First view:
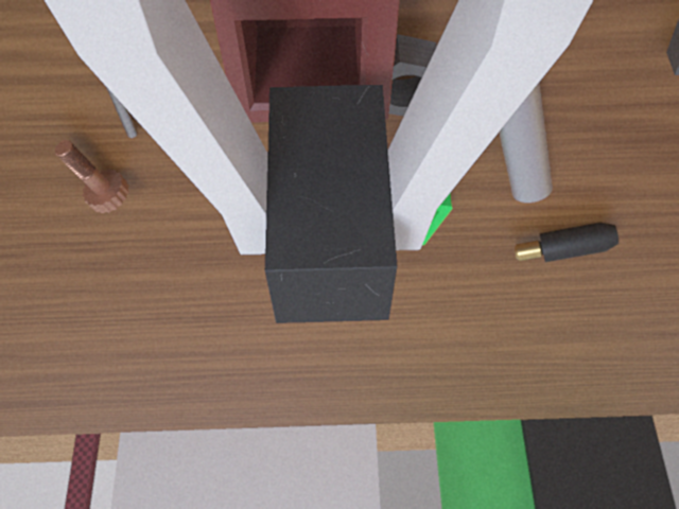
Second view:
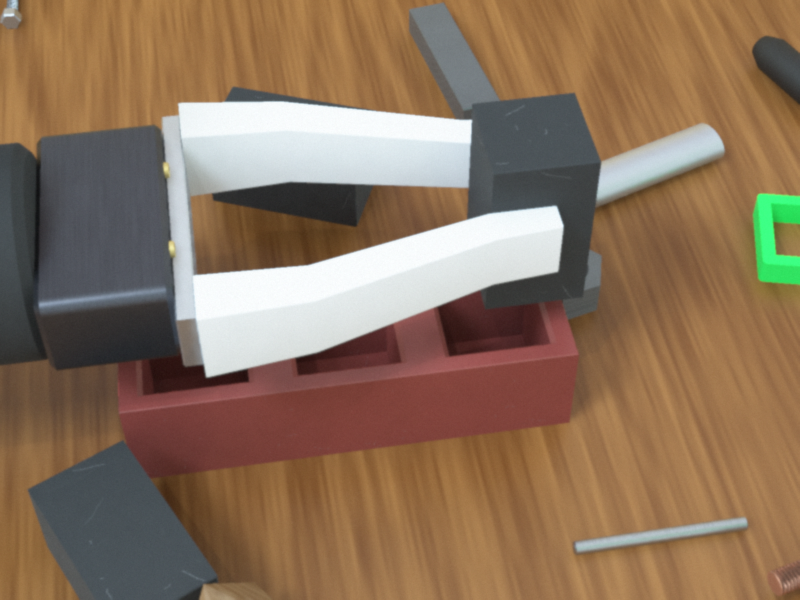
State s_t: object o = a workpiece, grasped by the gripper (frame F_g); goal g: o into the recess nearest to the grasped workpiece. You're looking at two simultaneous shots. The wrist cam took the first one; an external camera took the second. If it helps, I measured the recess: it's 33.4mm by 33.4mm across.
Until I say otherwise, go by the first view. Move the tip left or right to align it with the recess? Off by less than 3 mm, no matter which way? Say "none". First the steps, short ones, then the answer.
Tip at (327, 122), recess at (304, 67)
Gap along the axis ≈ 10.8 mm
Pushed straight in, it lands at (326, 95)
Its miss has a component of 21.5 px right
Scale that way ≈ 3.3 px/mm
Offset = 21.5 / 3.3 = 6.5 mm
=> Left
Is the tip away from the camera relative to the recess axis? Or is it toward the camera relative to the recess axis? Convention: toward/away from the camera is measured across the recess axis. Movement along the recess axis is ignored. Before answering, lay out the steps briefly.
The first view: tip at (327, 122), recess at (304, 67)
The second view: tip at (523, 268), recess at (489, 308)
Let g be the gap along the axis, d the offset away from the first view's camera, and s the offset to the right in the first view
s ≈ 6.5 mm
In the first view it looks 15.9 mm out along the axis: 0.71 g + 0.7 d - 0.02 s = 15.9
In the second view it looks 10.0 mm across the axis (right is positive): 0.97 d - 0.23 s = 10.0
Solving: g = 10.9 mm, d = 11.9 mm
=> Away
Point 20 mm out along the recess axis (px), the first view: (304, 120)
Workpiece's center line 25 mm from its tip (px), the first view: (328, 190)
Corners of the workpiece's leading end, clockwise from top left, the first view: (269, 86), (382, 83), (377, 153), (278, 155)
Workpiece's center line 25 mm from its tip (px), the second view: (528, 213)
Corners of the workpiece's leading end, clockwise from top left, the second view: (466, 239), (559, 228), (582, 298), (485, 310)
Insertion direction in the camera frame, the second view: [0.00, 0.67, 0.74]
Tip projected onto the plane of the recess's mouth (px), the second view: (521, 290)
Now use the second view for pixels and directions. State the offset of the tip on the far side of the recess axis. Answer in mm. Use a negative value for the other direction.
9.2
